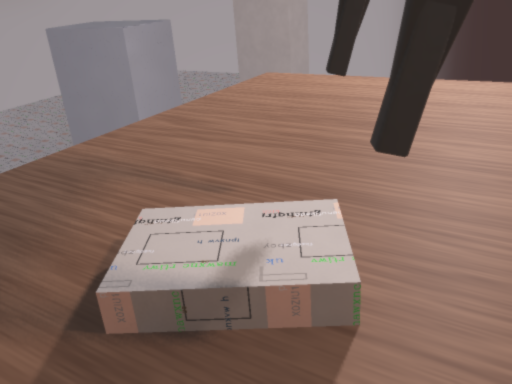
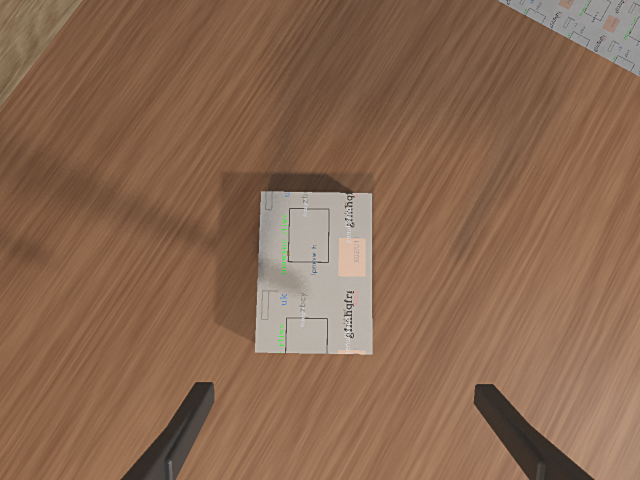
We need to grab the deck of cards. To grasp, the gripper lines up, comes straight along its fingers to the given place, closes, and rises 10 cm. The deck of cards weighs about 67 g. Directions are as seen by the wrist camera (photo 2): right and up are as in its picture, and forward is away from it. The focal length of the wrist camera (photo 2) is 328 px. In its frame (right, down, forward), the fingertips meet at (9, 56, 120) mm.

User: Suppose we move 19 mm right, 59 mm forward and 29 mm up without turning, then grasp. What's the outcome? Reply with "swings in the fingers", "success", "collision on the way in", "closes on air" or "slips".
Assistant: collision on the way in
